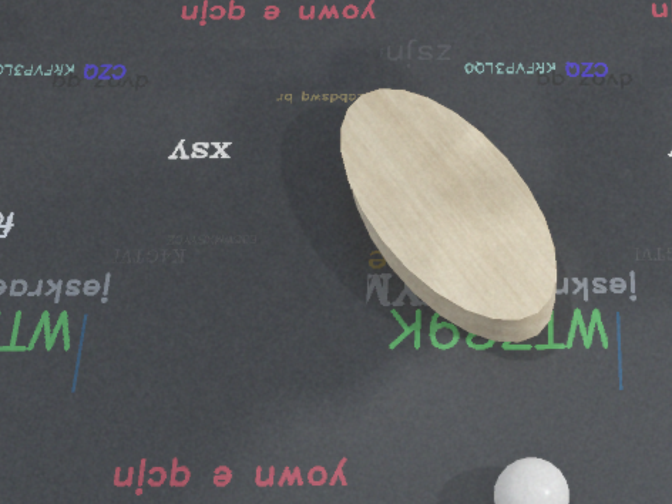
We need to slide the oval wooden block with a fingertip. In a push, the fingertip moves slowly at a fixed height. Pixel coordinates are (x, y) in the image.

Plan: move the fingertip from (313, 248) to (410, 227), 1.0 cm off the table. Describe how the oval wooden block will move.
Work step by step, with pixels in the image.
In the image, it goes mostly right.
The center of mass is at (447, 213). Projected to the push's height, it's at (448, 218).
The push's line passes through the center of mass.
Pushing right, through the center of mass, slides it with almost no turn.
Answer: It slides along with almost no turn.
